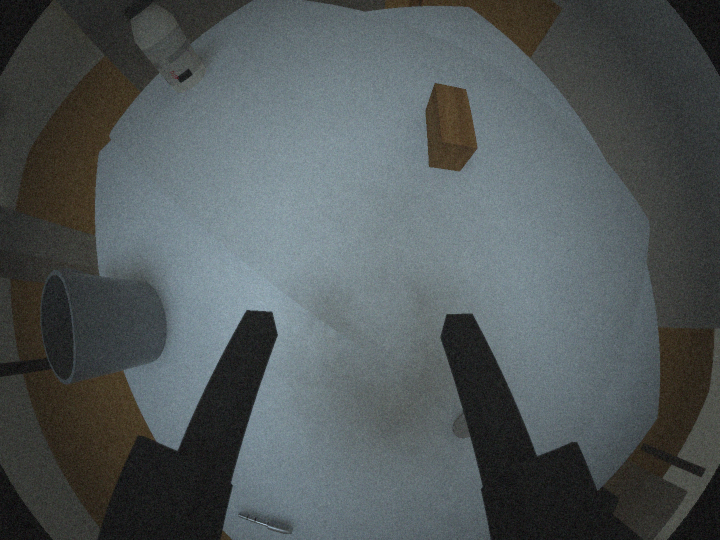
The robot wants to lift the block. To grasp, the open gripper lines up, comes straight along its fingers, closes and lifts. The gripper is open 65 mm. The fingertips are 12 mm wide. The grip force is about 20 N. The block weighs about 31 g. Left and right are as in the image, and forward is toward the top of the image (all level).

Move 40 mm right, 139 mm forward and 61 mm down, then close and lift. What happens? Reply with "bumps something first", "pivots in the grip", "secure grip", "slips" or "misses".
bumps something first

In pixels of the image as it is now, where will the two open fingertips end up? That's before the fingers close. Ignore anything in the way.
(369, 122) and (451, 129)

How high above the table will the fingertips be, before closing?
10 mm
